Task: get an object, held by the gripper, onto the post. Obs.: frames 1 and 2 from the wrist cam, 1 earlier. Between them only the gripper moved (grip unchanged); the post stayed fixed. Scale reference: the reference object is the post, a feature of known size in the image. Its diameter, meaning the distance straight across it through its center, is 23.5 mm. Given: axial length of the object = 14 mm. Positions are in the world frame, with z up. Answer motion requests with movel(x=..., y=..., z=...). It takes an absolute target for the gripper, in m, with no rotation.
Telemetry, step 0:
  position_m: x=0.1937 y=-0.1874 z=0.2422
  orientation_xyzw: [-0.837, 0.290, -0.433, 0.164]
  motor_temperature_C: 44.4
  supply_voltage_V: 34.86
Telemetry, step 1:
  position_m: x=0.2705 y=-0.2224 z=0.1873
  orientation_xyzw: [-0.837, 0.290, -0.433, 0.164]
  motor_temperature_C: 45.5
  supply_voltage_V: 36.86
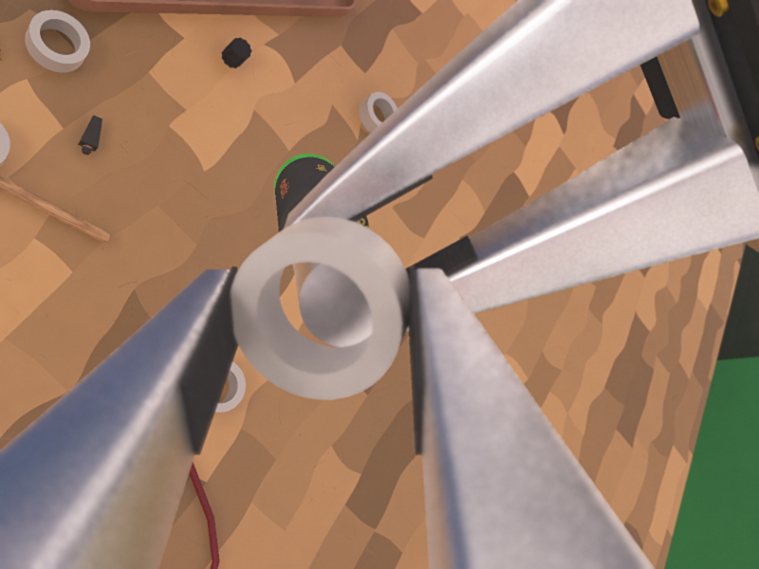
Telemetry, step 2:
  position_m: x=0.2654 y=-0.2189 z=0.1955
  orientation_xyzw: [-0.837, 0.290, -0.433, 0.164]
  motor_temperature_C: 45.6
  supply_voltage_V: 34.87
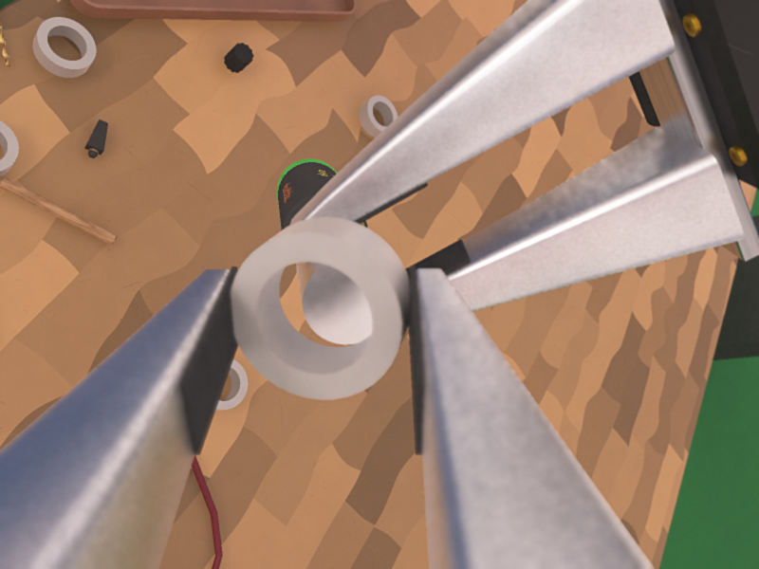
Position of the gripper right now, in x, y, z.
x=0.2654 y=-0.2189 z=0.1955
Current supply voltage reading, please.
34.87 V
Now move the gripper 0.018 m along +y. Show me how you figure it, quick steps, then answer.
Now at x=0.2654 y=-0.2189 z=0.1955
Move by x=0.0000 y=0.0180 z=0.0000
x: 0.2654 + 0.0000 = 0.2654
y: -0.2189 + 0.0180 = -0.2009
z: 0.1955 + 0.0000 = 0.1955
So: movel(x=0.2654, y=-0.2009, z=0.1955)
